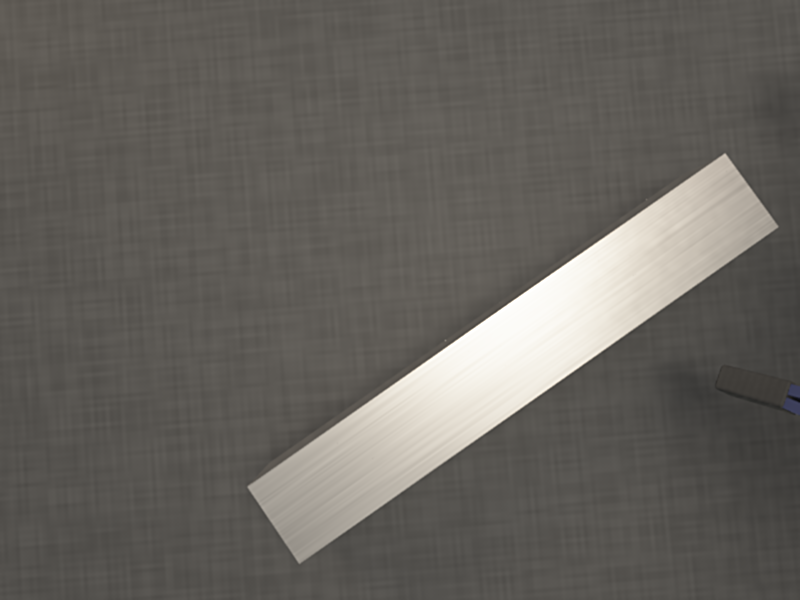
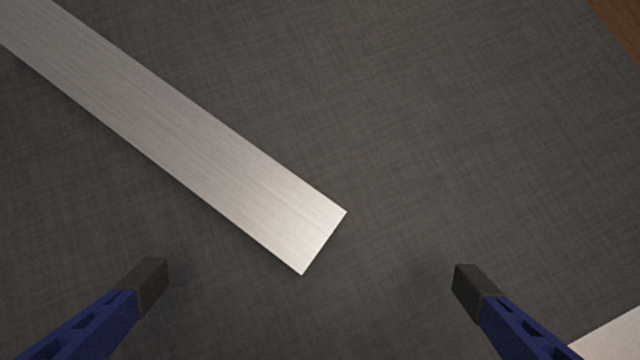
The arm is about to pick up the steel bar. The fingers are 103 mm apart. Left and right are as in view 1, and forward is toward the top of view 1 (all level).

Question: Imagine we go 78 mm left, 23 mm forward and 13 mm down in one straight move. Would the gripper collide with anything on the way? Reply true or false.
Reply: true
